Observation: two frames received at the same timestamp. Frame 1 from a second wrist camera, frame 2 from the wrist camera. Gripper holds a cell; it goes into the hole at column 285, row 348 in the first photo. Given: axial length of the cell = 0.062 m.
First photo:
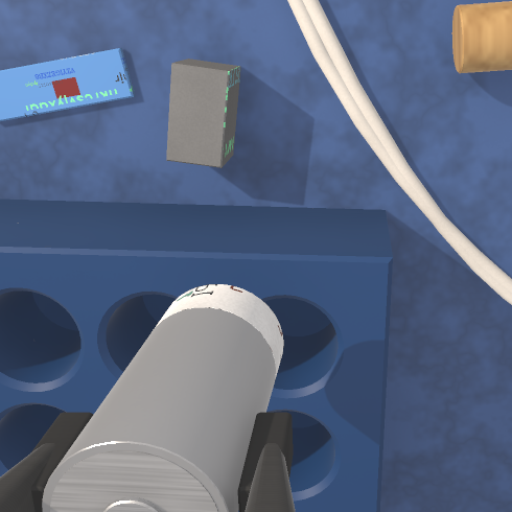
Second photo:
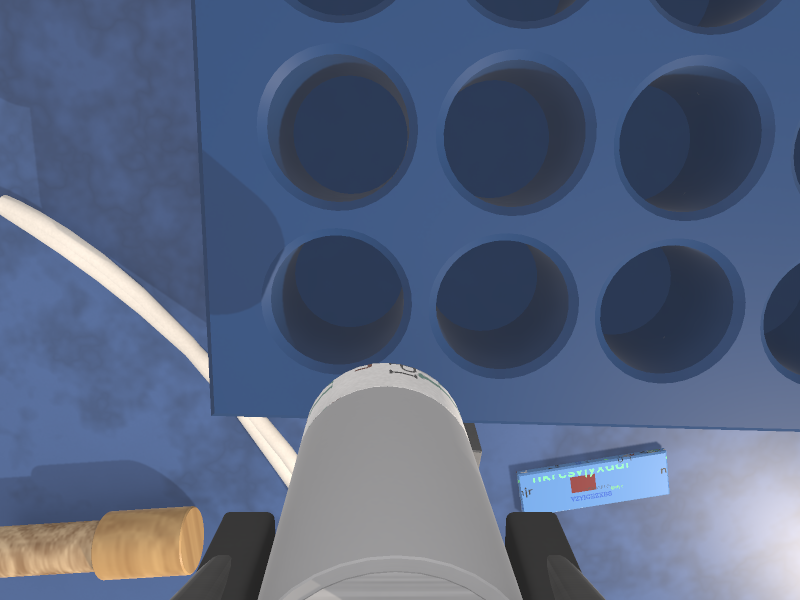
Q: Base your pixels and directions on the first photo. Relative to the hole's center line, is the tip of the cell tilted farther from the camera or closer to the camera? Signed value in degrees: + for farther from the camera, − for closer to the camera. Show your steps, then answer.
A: If it were straight, the cell would be seen about 32° from end-on
It's seen about 33° from end-on
Its back end leans 33 - 32 = 1° farther from the camera, so its tip points closer to the camera
=> -1
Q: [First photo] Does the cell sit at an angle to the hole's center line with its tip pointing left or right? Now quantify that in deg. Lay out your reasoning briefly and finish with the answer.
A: Tip at (222, 339)
50 mm back along its center line: (157, 476)
If it were straight, that would be at (167, 473)
The difference has a component of 9.0 px left
At about 5.35 px/mm, that's 9.0 / 5.35 = 1.7 mm
Its back end leans asin(1.7 / 50) = 2° that way, so its tip points right
=> right, 2°
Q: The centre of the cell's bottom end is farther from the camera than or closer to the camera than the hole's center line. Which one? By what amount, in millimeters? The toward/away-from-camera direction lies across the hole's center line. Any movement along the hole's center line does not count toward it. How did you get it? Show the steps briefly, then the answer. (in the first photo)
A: The first photo: tip at (222, 339), hole at (285, 348)
The second photo: tip at (384, 437), hole at (336, 303)
Let g be the gap along the axis, d the offset away from the first photo's camera, and s the offset to the right in the first photo
s ≈ -18.4 mm
In the first photo it looks 1.0 mm out along the axis: 0.51 g + 0.85 d + 0.07 s = 1.0
In the second photo it looks 21.6 mm out along the axis: 0.26 g - 0.96 d + 0.12 s = 21.6
Solving: g = 31.6 mm, d = -16.2 mm
=> closer, 16.2 mm
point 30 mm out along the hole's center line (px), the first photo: (274, 403)
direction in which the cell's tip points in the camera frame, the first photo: [0.04, -0.30, 0.95]
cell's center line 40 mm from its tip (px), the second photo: (388, 563)
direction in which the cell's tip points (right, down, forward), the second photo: [-0.04, -0.22, 0.97]
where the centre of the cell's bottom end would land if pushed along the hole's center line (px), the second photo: (387, 381)
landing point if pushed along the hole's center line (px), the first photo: (243, 289)
